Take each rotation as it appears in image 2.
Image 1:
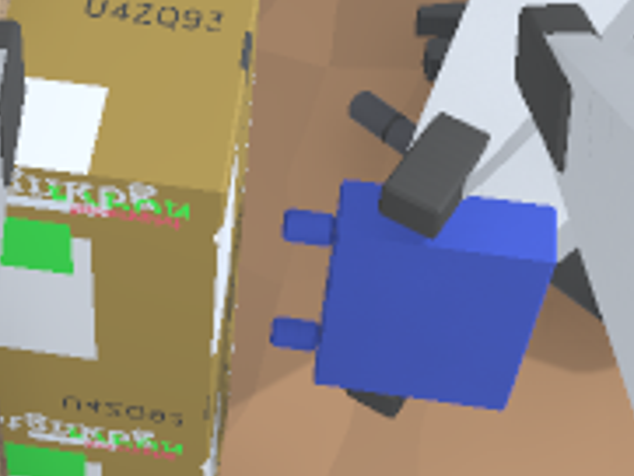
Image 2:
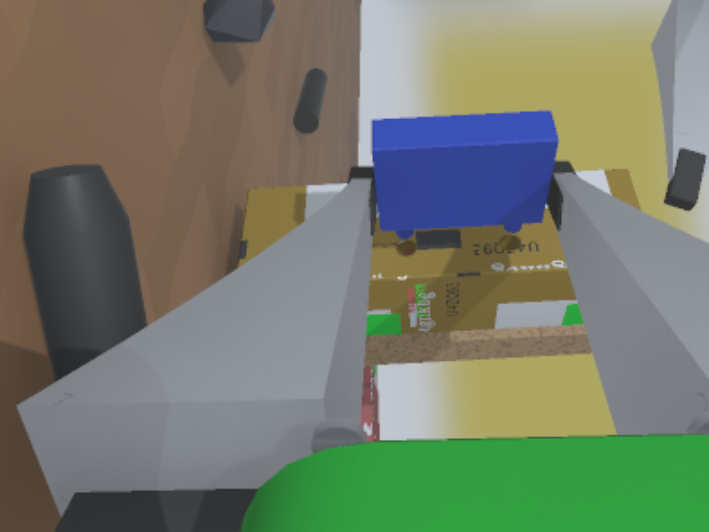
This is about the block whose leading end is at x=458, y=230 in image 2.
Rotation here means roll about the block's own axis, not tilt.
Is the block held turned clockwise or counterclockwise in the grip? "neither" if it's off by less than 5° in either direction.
neither
